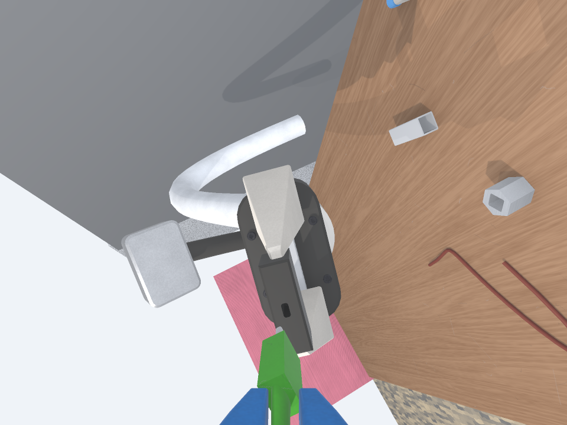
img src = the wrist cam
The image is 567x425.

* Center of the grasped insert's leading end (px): (281, 333)
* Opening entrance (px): (285, 310)
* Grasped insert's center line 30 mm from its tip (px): (280, 395)
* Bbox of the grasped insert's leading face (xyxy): [275, 326, 287, 340]
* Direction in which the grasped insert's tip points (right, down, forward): [0.00, -0.12, 0.99]
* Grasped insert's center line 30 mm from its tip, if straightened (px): (278, 398)
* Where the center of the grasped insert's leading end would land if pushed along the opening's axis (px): (282, 311)
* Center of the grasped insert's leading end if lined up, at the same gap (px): (285, 332)

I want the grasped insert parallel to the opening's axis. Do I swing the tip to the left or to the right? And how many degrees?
Right, 1.2 degrees

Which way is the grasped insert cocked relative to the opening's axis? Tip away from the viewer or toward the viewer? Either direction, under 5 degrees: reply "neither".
neither

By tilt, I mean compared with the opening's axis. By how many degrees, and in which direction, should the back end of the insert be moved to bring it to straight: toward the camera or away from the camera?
1.5°, away from the camera

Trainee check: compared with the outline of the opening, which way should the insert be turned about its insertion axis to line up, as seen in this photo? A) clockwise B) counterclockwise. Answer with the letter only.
A

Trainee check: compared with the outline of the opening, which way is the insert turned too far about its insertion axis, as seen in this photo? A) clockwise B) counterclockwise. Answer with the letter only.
B
